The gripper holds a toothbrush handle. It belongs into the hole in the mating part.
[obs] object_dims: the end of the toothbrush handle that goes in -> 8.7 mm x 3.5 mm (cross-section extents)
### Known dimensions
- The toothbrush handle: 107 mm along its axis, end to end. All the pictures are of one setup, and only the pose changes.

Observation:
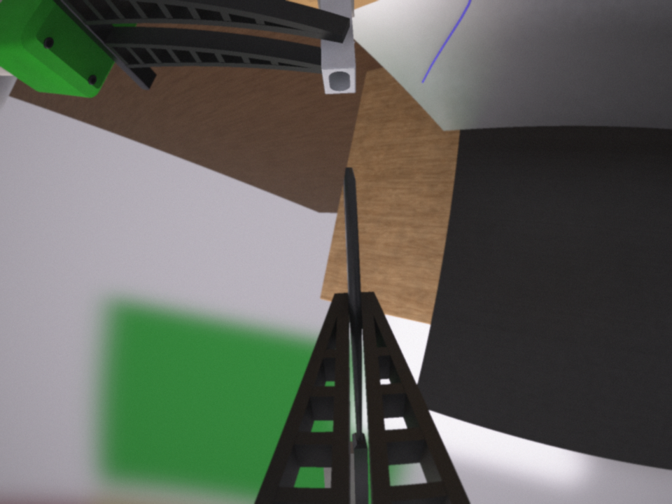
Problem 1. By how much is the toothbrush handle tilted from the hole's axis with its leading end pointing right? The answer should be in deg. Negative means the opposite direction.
0

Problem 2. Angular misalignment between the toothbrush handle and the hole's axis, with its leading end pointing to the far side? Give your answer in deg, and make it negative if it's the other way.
-1
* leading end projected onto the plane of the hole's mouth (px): (344, 90)
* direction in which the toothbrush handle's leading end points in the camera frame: [-0.04, -1.00, 0.09]

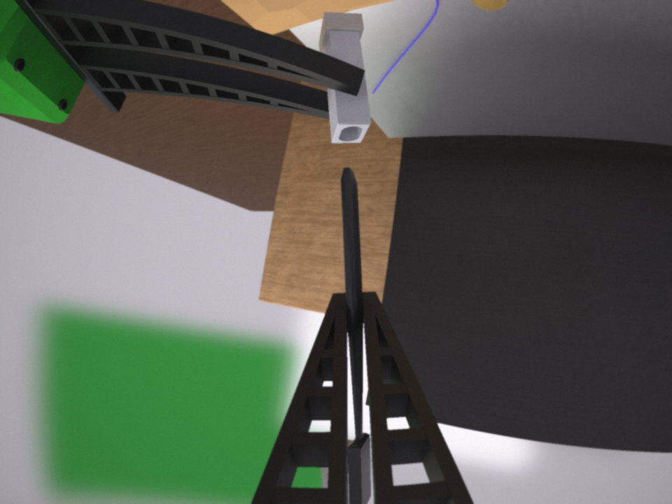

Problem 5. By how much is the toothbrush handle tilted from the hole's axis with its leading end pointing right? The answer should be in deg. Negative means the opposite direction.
2

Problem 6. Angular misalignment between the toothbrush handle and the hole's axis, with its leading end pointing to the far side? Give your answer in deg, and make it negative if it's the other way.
0
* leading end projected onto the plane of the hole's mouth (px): (344, 131)
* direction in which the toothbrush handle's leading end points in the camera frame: [-0.04, -1.00, 0.09]

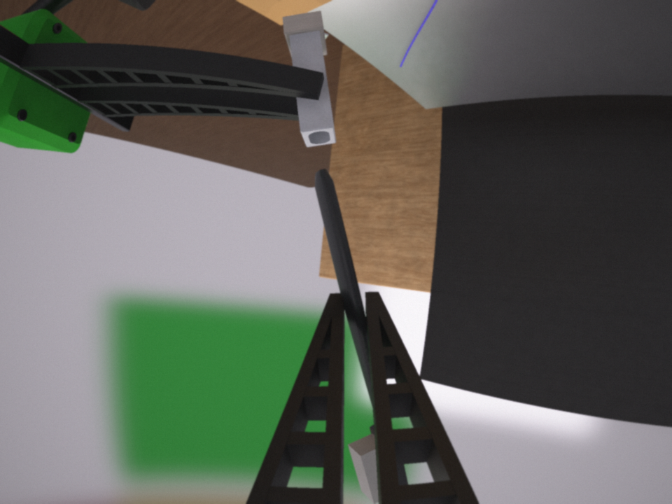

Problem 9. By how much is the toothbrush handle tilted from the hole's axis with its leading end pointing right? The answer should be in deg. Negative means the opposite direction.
-6

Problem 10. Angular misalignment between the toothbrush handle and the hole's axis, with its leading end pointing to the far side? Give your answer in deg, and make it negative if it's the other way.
-4
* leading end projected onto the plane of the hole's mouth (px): (315, 128)
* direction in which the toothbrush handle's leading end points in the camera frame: [-0.23, -0.97, -0.04]

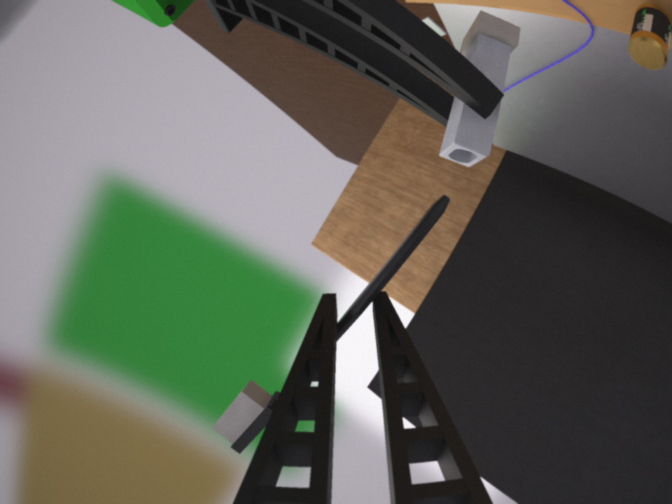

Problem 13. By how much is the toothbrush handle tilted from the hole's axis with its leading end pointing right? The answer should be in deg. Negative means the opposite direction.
21

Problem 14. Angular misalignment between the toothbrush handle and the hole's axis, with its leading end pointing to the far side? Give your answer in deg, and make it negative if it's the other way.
-2
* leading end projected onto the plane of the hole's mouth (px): (457, 158)
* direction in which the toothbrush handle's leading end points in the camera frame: [0.61, -0.78, -0.16]

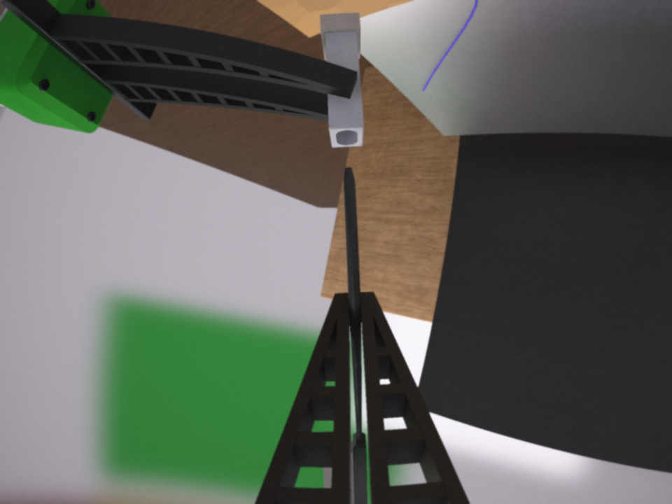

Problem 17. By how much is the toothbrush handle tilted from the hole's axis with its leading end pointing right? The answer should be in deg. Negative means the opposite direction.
0

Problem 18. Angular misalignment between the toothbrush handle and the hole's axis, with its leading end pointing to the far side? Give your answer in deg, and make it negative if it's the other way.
0
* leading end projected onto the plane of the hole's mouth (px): (346, 138)
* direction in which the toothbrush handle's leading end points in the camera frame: [-0.04, -1.00, 0.09]

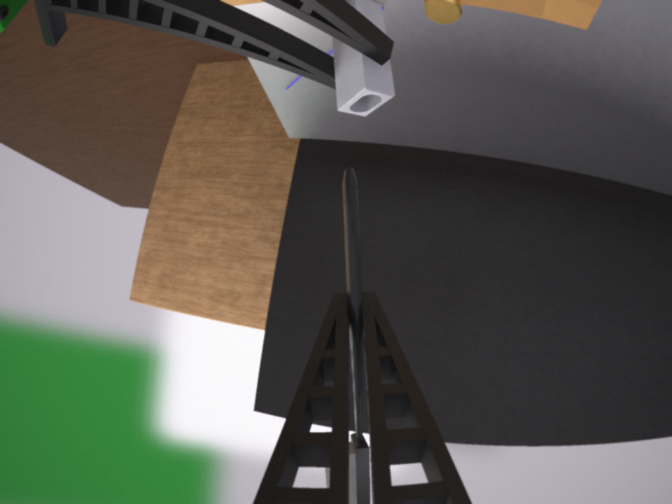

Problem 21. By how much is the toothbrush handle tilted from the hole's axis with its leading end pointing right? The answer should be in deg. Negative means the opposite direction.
1

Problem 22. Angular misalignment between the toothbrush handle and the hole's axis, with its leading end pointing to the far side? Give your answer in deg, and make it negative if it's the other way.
1
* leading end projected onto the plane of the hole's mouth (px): (345, 118)
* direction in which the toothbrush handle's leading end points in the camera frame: [-0.04, -1.00, 0.09]

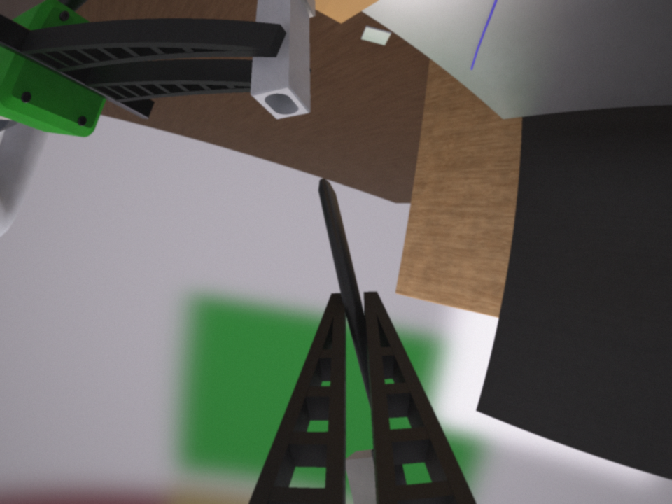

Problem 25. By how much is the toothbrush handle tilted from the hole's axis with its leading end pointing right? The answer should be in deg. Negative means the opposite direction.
-9

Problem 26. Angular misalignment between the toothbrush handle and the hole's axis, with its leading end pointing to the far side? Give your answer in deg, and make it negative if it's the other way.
14
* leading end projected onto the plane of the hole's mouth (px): (323, 146)
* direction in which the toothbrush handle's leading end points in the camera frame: [-0.21, -0.92, 0.32]

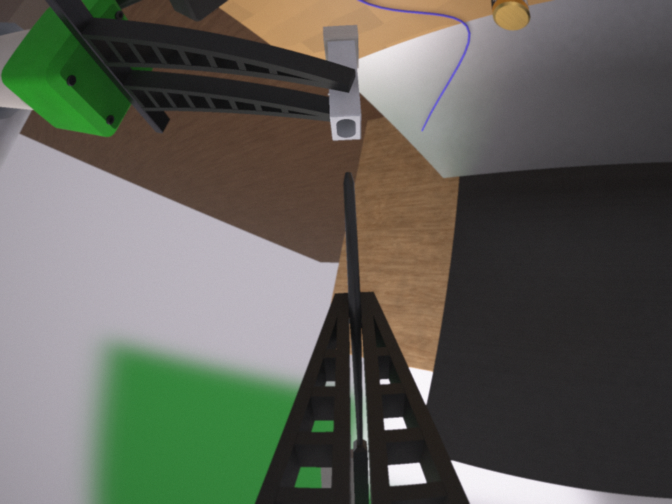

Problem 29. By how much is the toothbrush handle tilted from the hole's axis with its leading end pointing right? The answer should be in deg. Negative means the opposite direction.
0

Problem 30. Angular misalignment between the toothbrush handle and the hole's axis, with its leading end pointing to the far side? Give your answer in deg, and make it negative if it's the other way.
0
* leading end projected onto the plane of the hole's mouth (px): (345, 127)
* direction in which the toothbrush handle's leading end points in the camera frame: [-0.04, -0.97, 0.25]
